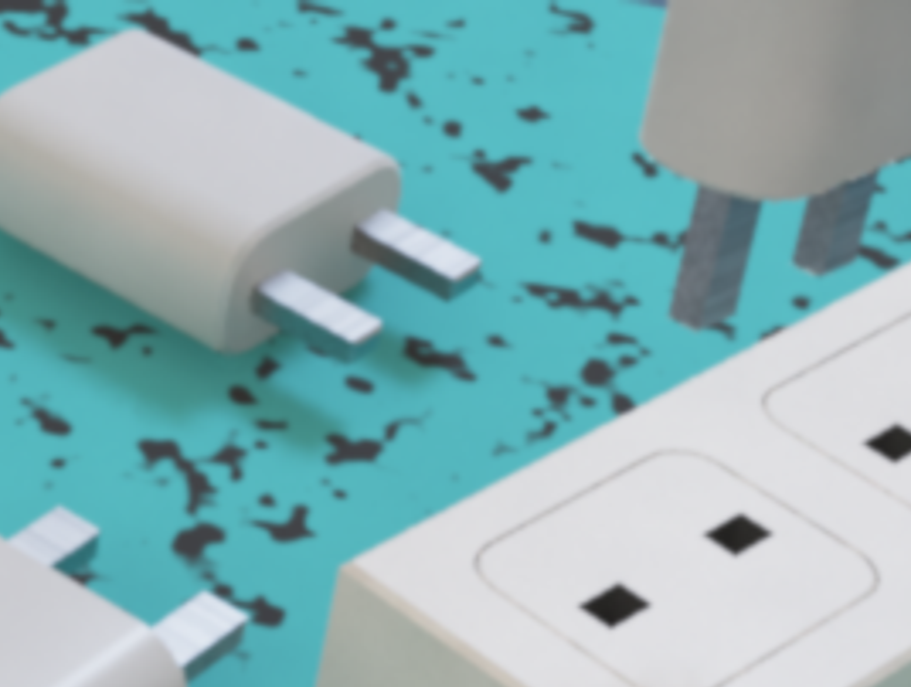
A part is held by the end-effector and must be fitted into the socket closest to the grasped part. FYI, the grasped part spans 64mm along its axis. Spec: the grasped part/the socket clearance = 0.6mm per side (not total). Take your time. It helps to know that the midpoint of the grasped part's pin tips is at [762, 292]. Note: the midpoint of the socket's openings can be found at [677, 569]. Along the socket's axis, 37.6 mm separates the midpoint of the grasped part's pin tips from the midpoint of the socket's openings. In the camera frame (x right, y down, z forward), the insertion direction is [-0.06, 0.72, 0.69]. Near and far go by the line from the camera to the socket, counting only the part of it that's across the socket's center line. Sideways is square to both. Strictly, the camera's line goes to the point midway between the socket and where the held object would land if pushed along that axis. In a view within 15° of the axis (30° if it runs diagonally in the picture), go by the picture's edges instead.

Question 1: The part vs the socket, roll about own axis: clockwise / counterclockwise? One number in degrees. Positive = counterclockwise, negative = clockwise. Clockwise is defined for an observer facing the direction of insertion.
1

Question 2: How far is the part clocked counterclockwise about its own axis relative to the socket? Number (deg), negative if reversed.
1

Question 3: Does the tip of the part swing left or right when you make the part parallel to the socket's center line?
left

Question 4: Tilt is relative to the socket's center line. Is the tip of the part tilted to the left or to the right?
The tip is tilted to the right.

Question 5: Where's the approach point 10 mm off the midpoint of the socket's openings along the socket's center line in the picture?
[698, 499]

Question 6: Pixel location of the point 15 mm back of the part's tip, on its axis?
[795, 159]

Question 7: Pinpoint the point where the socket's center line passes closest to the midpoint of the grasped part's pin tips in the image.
[760, 291]

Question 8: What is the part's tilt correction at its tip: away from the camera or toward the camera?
The tip needs 7° away from the camera.

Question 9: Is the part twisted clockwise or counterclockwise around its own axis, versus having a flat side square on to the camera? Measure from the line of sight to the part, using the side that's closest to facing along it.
clockwise

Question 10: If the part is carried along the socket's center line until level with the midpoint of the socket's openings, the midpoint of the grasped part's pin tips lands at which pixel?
[679, 570]
